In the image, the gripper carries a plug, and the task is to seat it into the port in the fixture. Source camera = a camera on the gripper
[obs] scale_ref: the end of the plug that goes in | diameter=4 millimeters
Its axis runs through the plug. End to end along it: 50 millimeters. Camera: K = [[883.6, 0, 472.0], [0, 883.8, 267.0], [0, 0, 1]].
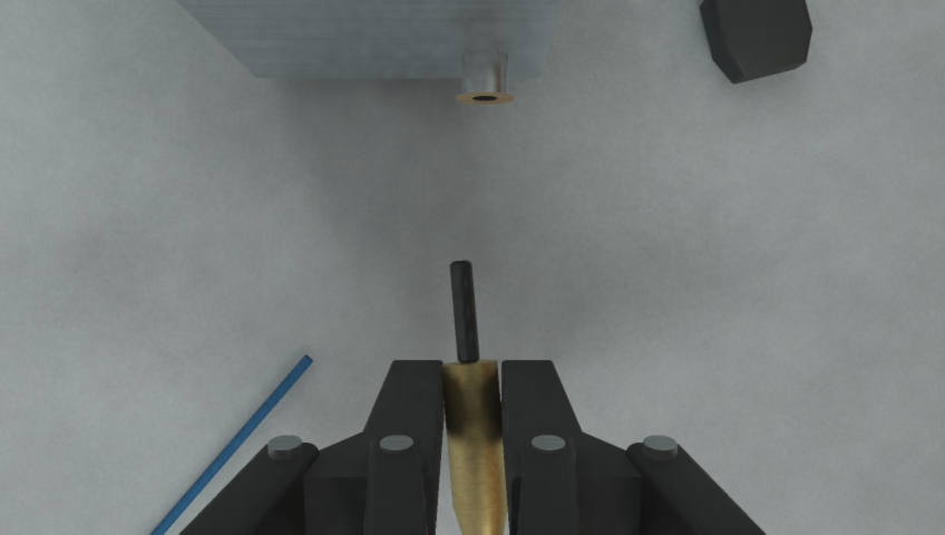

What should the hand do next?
Swing the plug's back end 4.8 degrees left, pivoting on its leading end. Move the plug 4.3 mm right and 0.5 mm farther from the camera. Then push it straight in.
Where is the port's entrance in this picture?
[484, 98]
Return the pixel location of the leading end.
[460, 260]
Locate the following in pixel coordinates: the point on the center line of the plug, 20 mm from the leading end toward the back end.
[469, 373]
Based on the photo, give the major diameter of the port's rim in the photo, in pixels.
25
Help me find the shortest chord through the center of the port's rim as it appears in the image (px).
5
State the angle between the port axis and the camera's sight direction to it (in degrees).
77.9
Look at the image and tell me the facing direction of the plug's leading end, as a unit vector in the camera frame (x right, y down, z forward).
[-0.08, -1.00, 0.03]
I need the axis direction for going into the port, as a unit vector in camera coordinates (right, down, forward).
[0.00, -1.00, 0.02]
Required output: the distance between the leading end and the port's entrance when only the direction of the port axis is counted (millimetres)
29.0
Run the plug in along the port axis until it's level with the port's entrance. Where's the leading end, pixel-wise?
[460, 97]
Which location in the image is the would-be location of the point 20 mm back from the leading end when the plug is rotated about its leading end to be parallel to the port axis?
[460, 374]
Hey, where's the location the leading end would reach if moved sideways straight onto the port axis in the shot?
[485, 260]
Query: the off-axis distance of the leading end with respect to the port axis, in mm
4.4
